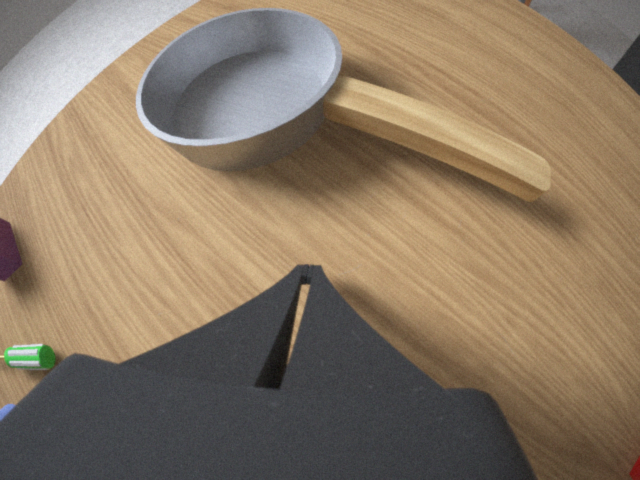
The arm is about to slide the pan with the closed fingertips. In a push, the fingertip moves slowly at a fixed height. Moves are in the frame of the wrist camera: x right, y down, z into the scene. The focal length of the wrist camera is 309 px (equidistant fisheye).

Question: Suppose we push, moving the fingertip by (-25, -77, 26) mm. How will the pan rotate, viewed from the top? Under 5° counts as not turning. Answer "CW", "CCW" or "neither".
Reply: neither

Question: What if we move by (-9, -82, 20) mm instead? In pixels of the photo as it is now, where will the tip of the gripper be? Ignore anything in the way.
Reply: (295, 115)

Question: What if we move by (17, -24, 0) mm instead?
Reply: (345, 216)

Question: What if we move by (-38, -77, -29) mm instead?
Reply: (218, 86)
